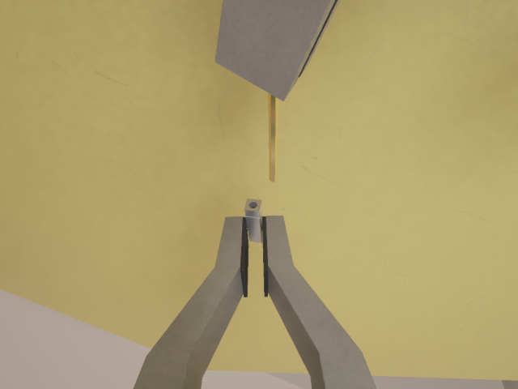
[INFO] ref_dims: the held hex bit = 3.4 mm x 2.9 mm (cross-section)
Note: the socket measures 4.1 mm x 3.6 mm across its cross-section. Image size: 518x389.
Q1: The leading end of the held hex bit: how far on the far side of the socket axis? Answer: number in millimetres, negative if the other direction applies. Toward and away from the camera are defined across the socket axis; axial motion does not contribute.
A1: 6
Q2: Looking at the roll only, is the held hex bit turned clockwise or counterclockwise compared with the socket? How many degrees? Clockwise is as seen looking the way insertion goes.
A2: Unclear from this view: somewhere between 8° clockwise and 33° counterclockwise. I'd look again from closer, or from another side.
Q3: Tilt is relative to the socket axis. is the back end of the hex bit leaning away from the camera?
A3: yes
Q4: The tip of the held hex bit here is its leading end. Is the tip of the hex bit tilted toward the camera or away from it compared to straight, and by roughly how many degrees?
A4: Toward the camera, 4°
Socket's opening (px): (253, 204)
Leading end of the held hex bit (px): (273, 180)
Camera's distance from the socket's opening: 12.1 cm
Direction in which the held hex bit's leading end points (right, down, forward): [0.04, 0.68, 0.74]
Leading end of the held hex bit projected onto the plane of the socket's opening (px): (273, 192)
